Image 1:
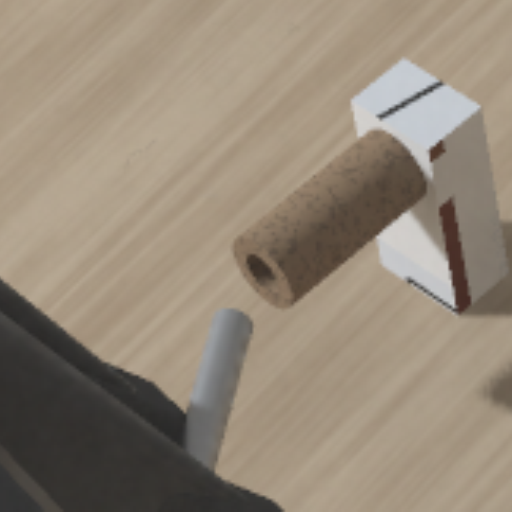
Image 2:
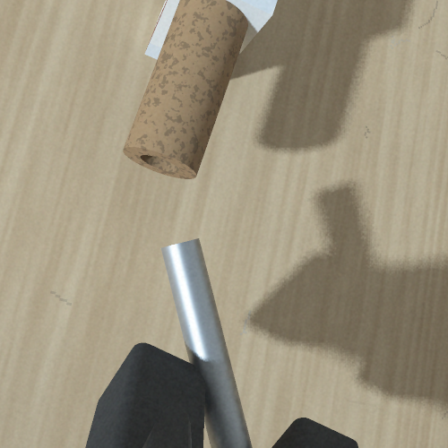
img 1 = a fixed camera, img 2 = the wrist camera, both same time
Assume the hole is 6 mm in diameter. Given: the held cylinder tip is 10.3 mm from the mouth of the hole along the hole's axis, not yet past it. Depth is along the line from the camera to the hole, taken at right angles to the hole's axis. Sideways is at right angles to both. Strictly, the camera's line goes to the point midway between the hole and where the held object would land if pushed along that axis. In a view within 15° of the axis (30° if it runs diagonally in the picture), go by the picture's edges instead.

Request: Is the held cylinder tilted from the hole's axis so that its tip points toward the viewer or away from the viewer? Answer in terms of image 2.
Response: toward
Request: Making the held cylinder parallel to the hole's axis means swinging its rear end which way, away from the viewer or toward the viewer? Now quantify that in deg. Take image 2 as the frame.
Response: toward, 6.1°
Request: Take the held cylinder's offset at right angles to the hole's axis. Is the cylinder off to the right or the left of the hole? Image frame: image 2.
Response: It's off to the right.
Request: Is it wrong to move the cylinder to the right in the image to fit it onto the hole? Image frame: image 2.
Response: Yes
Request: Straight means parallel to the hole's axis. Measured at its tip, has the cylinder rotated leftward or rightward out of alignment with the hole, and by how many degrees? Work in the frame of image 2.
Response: Leftward, 33.4°
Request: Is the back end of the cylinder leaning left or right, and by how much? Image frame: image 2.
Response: Right, 33.4°
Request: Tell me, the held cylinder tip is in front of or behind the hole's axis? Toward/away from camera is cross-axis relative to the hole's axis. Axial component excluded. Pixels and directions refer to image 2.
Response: in front
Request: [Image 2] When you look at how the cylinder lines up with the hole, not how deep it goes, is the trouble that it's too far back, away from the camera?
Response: No
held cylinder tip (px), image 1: [233, 322]
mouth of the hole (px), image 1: [262, 273]
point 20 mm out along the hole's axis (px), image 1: [151, 363]
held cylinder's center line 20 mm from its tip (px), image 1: [199, 445]
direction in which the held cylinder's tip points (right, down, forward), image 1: [0.27, -0.59, 0.76]
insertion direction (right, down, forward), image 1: [0.75, -0.48, 0.45]
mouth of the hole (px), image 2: [159, 163]
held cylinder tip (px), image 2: [180, 243]
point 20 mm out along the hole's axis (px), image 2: [111, 296]
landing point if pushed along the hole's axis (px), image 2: [203, 174]
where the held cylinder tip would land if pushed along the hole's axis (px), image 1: [290, 276]
